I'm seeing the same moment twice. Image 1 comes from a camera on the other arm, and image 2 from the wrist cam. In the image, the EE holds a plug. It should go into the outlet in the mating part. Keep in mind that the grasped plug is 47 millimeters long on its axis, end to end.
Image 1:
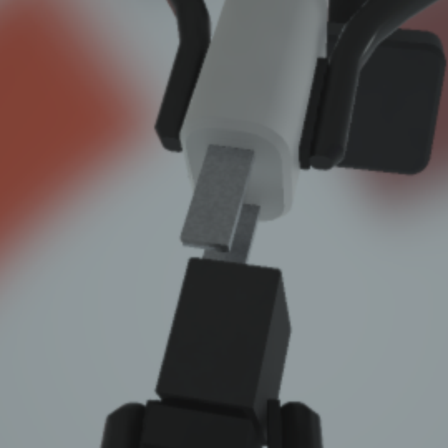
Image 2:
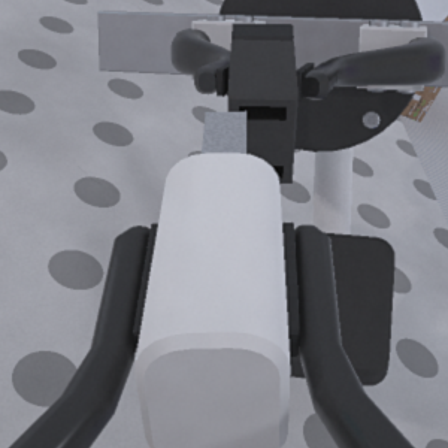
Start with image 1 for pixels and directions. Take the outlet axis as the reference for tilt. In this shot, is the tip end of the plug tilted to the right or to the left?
It's tilted to the left.

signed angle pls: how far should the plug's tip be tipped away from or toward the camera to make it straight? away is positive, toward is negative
+5°

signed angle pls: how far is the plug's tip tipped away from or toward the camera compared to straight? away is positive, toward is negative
-5°

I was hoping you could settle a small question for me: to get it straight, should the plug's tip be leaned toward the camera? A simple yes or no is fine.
No

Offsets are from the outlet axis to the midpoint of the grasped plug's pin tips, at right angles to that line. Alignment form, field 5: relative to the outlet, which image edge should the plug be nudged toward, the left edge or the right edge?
Right edge

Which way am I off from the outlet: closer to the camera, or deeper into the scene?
Deeper into the scene.

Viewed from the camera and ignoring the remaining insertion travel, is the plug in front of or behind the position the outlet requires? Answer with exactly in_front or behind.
behind

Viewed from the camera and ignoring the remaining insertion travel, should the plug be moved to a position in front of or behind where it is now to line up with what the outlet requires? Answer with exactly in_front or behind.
in_front
